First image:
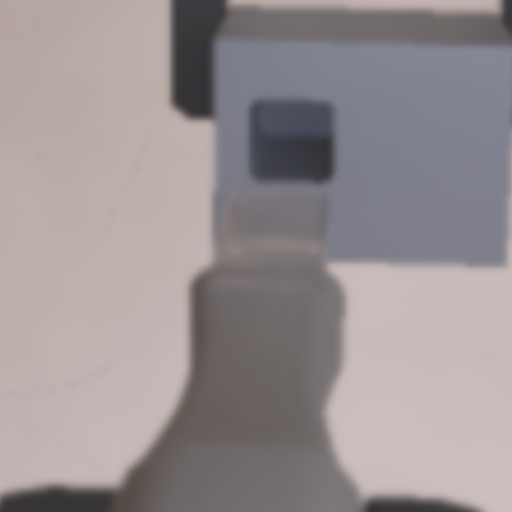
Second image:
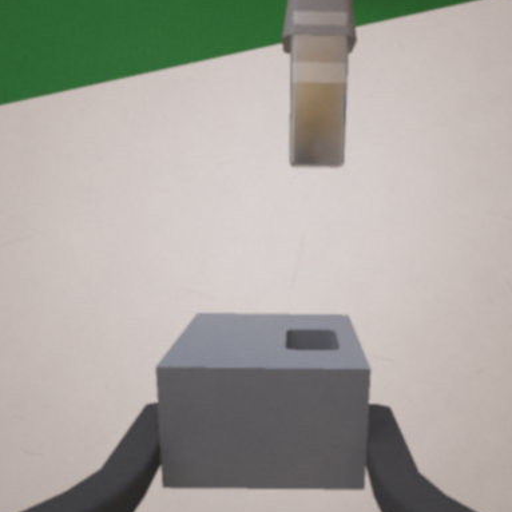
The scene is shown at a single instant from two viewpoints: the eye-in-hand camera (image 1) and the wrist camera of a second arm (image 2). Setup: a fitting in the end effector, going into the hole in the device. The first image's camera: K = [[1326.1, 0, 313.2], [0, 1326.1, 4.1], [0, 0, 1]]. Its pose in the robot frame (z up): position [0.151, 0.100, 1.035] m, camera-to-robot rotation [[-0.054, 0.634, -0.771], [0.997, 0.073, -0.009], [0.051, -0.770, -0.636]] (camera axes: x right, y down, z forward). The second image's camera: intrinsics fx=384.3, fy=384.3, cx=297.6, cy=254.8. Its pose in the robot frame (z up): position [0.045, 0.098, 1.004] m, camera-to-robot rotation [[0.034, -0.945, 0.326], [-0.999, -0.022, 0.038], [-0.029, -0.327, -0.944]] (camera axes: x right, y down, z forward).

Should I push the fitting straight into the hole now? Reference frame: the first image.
Yes. It's lined up and straight, so guide it straight in.
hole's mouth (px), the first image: (291, 141)
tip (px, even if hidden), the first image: (278, 238)
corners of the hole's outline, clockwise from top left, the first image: (249, 98), (335, 101), (333, 183), (248, 181)
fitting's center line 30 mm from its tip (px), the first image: (254, 409)
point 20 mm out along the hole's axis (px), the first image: (283, 202)
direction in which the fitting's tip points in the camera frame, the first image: [0.02, -0.17, 0.98]
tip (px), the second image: (315, 166)
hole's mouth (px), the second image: (311, 339)
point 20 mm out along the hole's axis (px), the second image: (314, 223)
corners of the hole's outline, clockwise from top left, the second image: (286, 329), (335, 329), (340, 350), (285, 349)
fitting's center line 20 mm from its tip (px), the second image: (318, 30)
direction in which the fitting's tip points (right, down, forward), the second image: [-0.02, 0.98, 0.18]
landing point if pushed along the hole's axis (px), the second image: (311, 339)
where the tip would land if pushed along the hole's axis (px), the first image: (291, 141)
